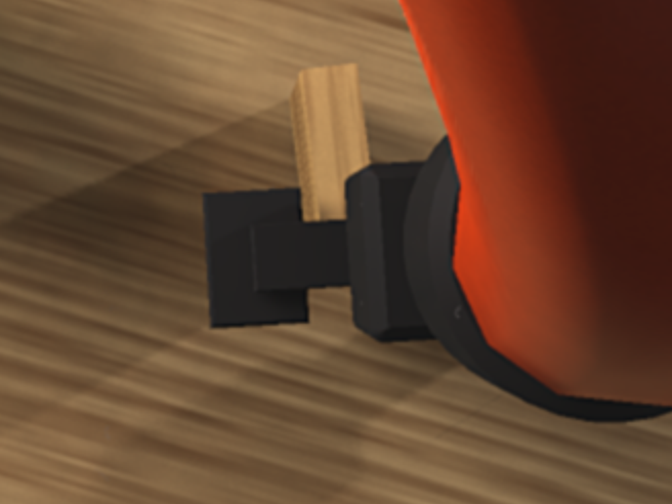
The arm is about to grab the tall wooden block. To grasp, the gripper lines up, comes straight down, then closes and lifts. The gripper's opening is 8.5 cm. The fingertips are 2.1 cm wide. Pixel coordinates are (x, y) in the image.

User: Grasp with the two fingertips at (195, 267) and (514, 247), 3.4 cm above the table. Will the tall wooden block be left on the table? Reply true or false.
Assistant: false
